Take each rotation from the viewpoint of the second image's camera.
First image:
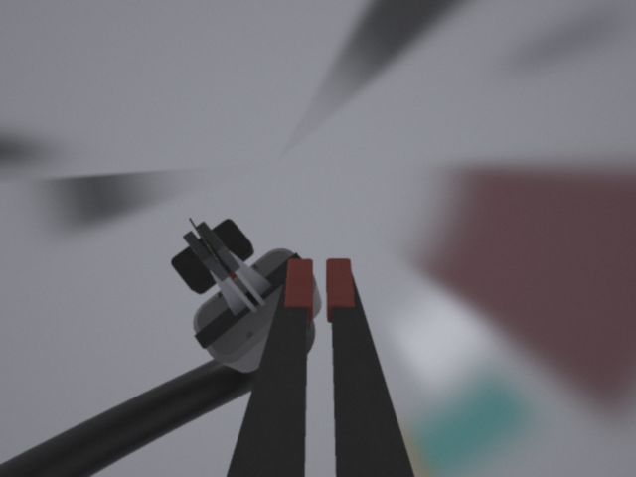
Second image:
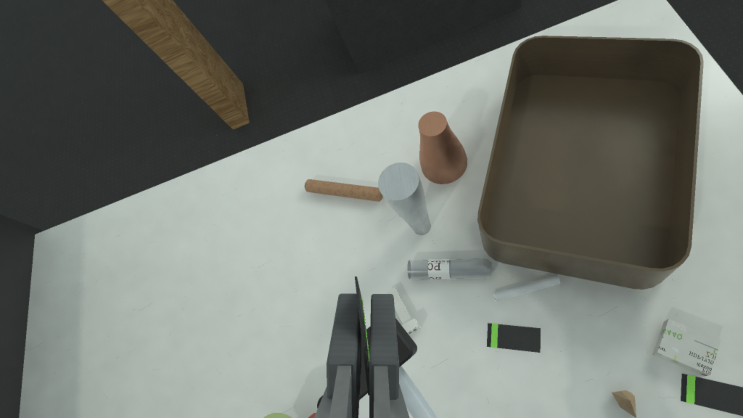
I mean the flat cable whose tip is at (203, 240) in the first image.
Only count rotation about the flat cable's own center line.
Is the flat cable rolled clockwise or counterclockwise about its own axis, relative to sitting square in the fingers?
Counterclockwise
